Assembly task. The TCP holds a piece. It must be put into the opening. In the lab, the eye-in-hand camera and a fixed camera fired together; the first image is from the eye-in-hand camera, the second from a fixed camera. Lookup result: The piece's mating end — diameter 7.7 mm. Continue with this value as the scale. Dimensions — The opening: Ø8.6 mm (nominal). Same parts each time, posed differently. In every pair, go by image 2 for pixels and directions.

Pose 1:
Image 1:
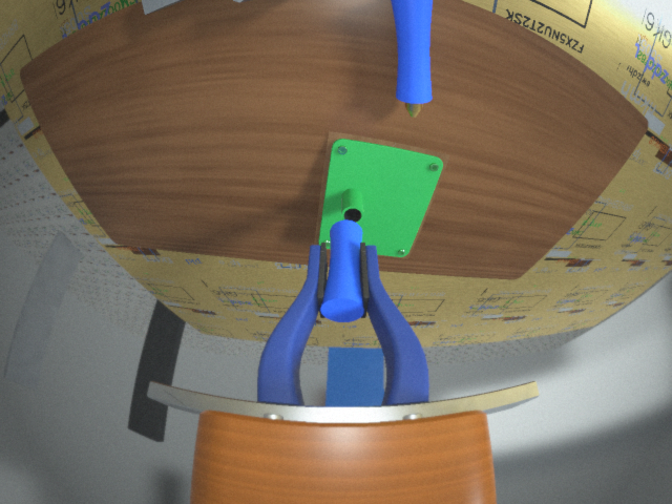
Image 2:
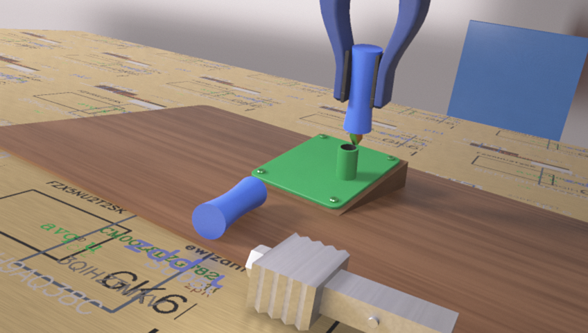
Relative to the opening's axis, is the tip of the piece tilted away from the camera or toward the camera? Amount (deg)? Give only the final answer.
0 deg
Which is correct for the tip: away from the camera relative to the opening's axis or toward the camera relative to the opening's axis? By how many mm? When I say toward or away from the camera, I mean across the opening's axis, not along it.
away, 1 mm
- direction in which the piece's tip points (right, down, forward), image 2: [-0.06, 0.88, 0.47]

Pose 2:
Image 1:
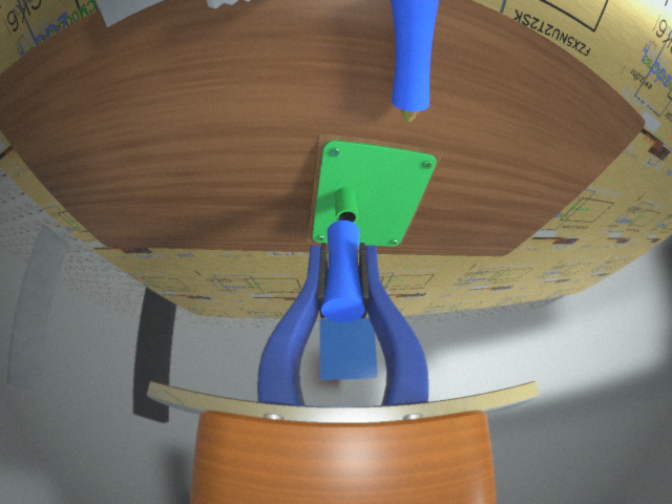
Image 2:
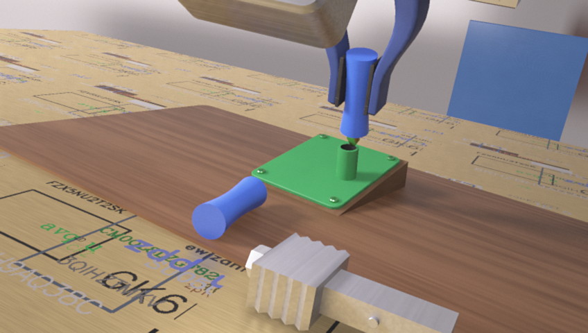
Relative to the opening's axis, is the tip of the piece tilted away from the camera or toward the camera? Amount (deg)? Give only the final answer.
away, 9 deg
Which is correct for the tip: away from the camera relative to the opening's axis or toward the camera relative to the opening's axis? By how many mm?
0 mm
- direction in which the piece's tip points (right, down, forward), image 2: [-0.02, 0.80, 0.60]

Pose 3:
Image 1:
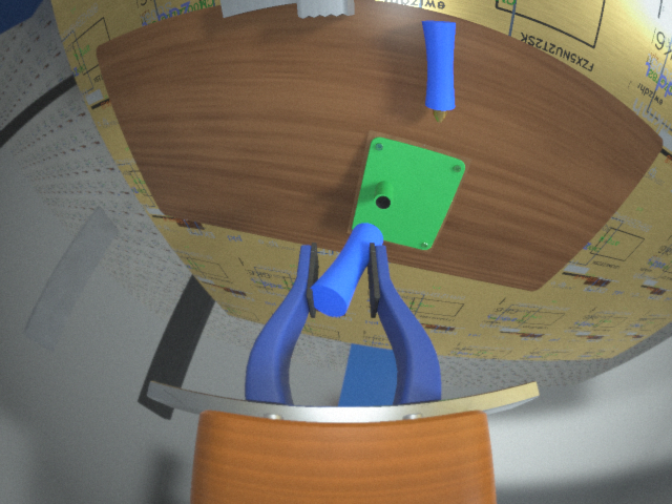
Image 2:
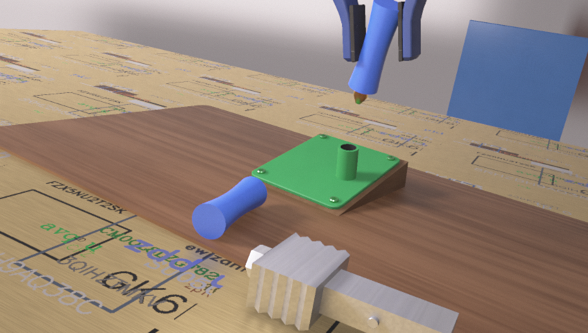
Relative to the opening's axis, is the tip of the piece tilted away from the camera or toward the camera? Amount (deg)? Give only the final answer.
away, 7 deg
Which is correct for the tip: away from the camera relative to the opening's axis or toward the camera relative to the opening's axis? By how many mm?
toward, 2 mm
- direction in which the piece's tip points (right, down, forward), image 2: [-0.20, 0.79, 0.58]

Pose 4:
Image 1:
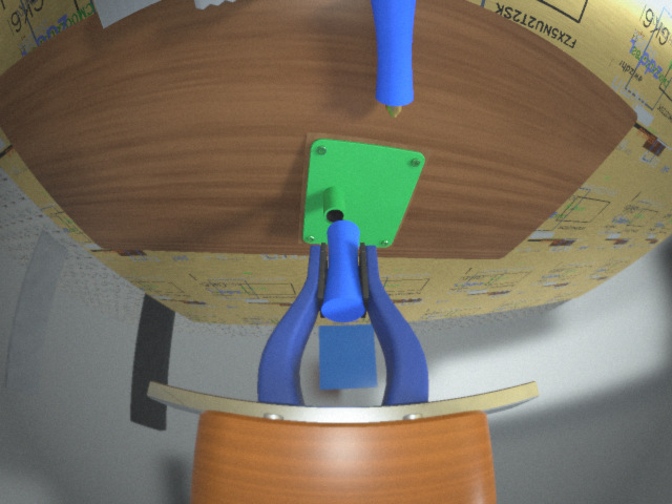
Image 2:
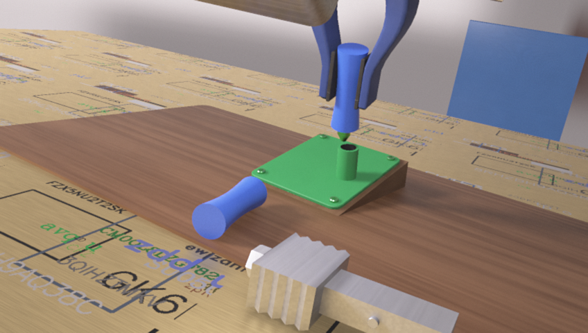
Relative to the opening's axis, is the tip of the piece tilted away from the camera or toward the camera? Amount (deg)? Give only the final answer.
away, 7 deg
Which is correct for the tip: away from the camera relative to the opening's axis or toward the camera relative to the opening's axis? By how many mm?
away, 3 mm
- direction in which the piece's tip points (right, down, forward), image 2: [-0.04, 0.82, 0.57]

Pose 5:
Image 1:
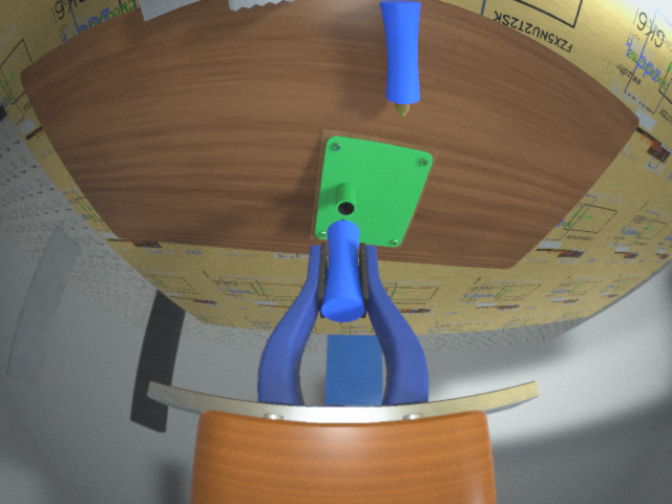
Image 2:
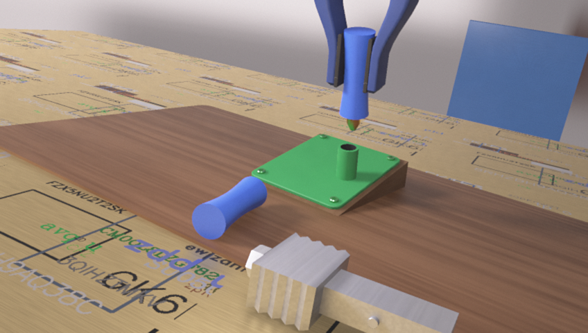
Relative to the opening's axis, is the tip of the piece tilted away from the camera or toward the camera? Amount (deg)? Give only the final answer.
away, 3 deg
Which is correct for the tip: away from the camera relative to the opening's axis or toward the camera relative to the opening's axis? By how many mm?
0 mm
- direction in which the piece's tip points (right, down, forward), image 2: [-0.01, 0.87, 0.50]

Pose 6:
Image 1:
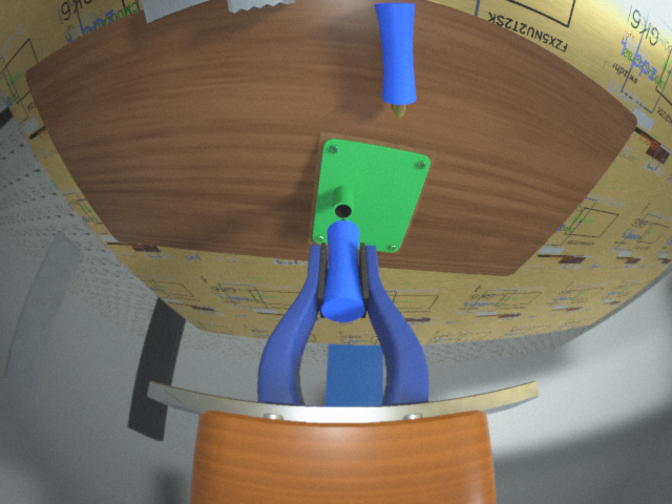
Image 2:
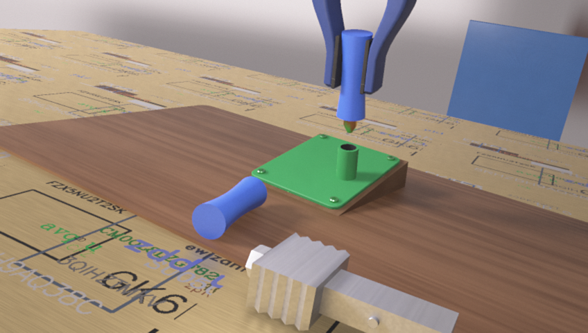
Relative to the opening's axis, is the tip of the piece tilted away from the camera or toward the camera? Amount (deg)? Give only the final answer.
0 deg
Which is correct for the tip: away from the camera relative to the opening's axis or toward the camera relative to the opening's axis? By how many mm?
0 mm
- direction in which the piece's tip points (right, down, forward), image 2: [-0.02, 0.89, 0.46]
